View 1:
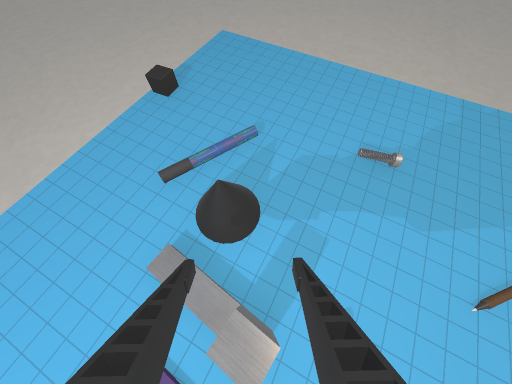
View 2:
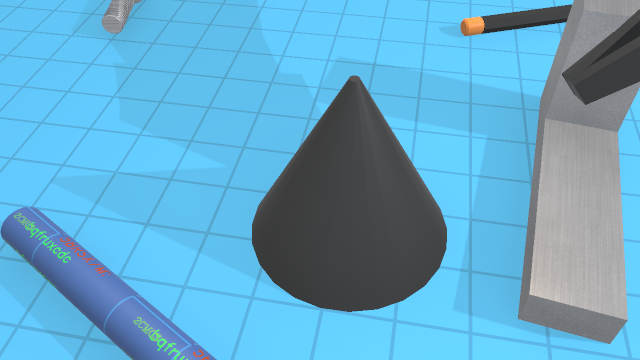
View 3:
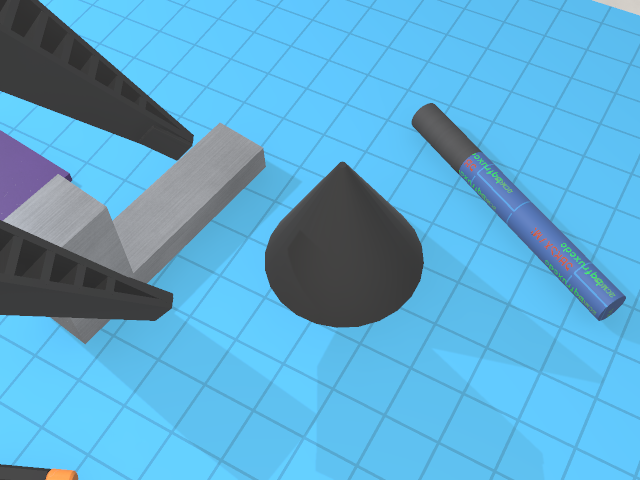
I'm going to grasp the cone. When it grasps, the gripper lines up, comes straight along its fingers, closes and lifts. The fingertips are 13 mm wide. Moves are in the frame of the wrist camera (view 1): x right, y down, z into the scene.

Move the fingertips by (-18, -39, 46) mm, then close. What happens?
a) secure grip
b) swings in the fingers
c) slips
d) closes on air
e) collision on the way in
c

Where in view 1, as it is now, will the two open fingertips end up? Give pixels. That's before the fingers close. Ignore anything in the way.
(191, 208) and (266, 207)

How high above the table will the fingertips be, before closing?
39 mm
